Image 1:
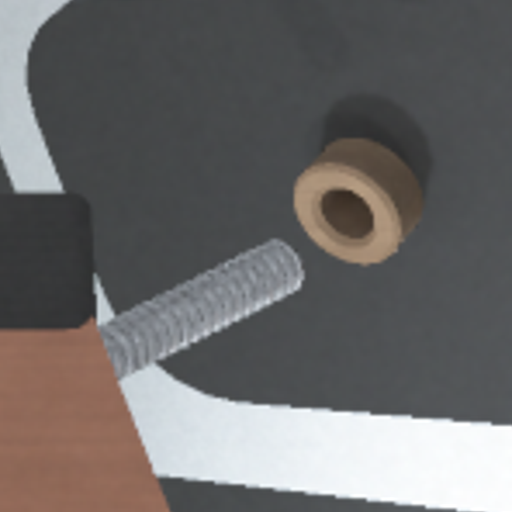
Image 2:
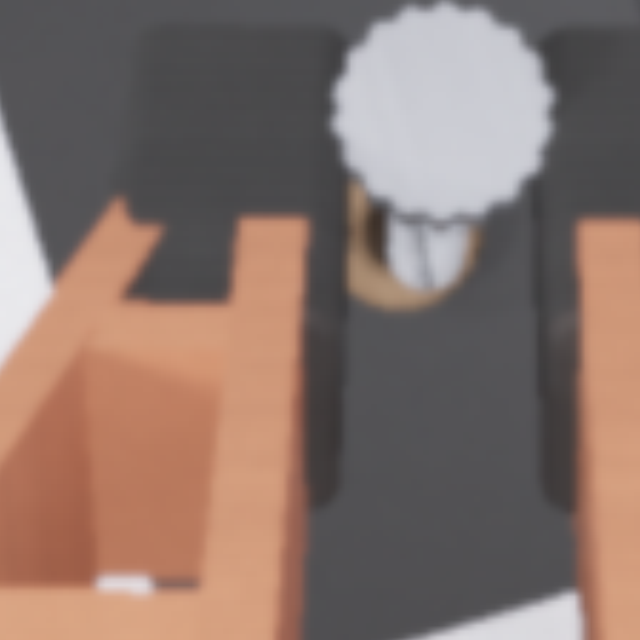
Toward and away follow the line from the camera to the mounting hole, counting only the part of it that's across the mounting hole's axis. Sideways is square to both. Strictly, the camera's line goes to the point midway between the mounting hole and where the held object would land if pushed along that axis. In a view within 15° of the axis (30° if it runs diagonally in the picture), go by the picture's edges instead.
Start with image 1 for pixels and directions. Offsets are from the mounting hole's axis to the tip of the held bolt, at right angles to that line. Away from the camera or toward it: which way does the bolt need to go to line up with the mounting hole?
away
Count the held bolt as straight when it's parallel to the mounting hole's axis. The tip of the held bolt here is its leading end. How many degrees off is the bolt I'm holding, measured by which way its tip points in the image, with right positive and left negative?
17°
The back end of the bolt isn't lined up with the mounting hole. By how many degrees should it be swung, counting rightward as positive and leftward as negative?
+17°
